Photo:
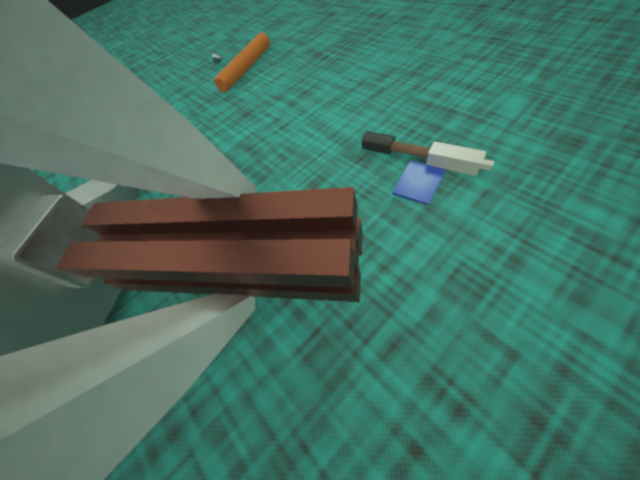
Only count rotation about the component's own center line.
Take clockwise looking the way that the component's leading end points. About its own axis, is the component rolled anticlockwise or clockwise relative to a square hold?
clockwise
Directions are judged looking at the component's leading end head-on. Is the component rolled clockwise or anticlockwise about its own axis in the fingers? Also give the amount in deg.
anticlockwise, 27 degrees
